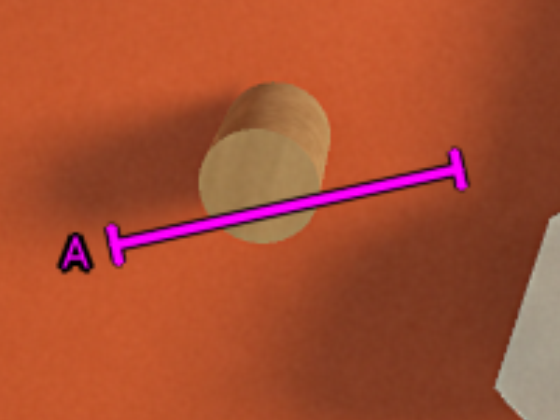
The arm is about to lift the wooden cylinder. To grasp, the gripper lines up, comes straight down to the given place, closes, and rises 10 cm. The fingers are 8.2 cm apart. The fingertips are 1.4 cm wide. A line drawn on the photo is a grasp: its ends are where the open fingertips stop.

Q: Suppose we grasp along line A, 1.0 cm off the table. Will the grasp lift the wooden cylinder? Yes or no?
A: Yes
